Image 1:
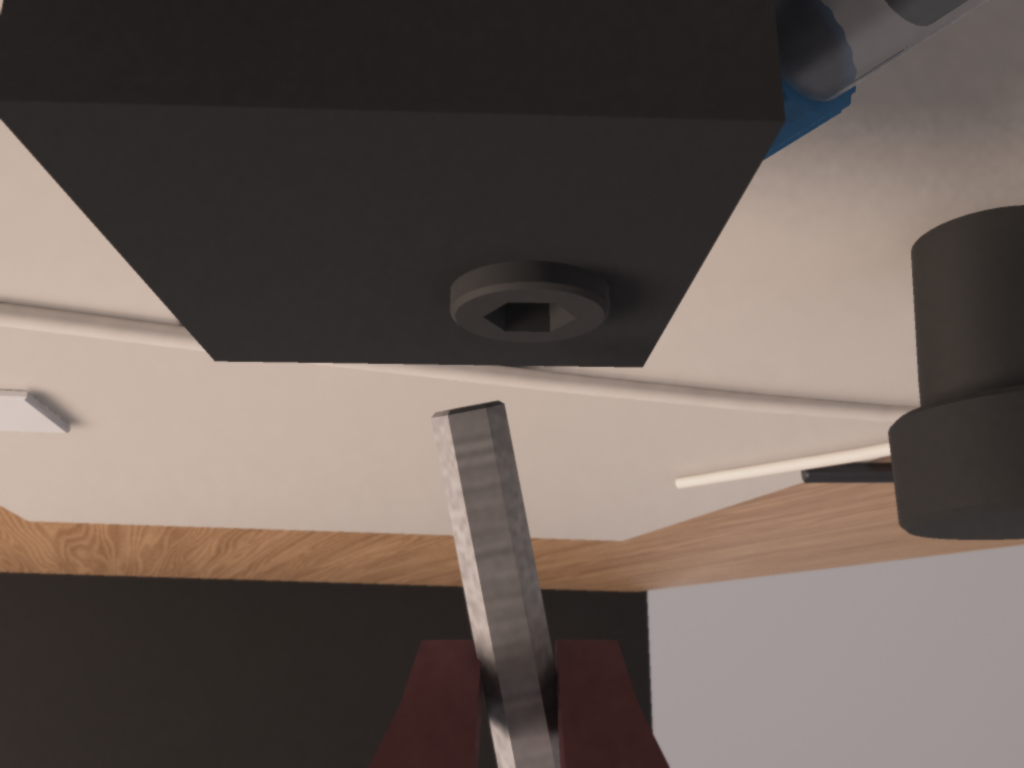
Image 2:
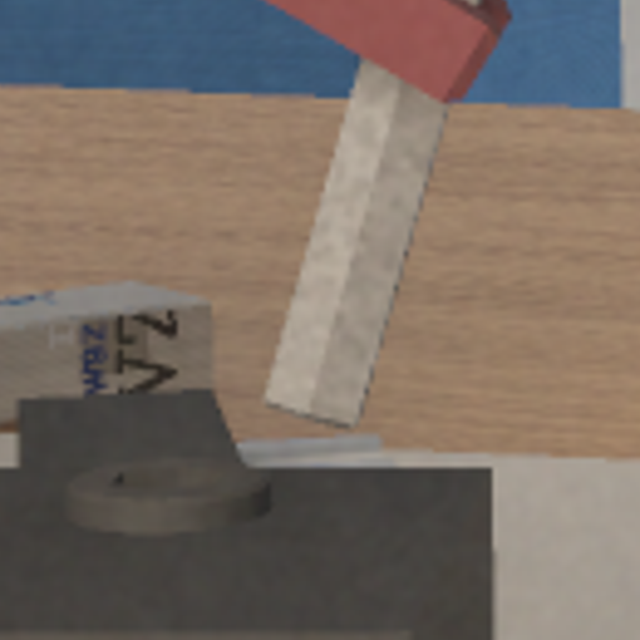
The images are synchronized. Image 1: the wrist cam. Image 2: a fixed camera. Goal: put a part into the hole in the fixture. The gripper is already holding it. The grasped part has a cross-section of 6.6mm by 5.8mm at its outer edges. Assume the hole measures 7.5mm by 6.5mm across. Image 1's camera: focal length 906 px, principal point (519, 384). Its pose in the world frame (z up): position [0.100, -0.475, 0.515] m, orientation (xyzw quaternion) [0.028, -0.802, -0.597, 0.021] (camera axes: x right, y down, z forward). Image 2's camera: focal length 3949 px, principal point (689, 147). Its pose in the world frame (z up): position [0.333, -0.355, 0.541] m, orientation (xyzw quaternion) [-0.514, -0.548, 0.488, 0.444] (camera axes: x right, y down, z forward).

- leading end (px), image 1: (466, 406)
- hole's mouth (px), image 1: (529, 317)
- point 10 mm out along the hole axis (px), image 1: (530, 439)
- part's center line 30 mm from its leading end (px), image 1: (531, 738)
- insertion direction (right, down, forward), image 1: [0.00, -0.96, 0.29]
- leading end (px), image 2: (309, 419)
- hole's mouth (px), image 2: (168, 478)
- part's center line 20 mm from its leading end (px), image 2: (399, 104)
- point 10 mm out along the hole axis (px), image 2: (163, 320)
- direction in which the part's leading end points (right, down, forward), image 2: [-0.27, 0.96, -0.06]
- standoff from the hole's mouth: 4.7 mm
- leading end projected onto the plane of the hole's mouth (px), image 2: (311, 495)
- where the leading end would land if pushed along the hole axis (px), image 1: (467, 355)

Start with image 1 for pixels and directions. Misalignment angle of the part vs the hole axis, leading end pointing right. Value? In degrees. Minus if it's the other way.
-11

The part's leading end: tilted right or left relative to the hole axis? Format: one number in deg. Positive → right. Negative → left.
-11

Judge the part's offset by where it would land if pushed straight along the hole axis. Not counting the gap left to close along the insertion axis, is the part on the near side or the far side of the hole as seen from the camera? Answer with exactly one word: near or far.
far

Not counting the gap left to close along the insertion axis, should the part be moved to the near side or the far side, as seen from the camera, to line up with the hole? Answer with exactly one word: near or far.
near

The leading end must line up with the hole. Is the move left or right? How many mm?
right, 5.2 mm

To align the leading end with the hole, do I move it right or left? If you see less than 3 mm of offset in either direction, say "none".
right

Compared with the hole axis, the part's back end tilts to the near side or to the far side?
far side

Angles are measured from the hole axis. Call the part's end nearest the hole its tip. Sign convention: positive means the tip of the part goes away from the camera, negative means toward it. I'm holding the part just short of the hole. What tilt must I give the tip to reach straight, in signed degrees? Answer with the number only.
16
